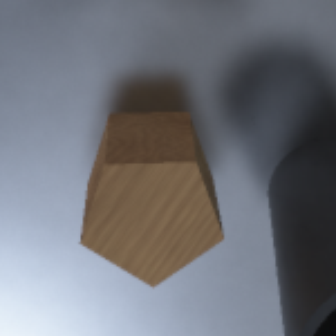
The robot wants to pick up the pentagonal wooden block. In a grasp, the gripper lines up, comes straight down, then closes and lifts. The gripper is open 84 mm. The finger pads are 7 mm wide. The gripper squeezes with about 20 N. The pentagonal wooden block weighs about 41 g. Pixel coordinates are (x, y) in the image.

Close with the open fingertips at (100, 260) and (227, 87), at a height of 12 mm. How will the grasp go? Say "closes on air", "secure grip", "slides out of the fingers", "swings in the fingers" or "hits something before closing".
secure grip
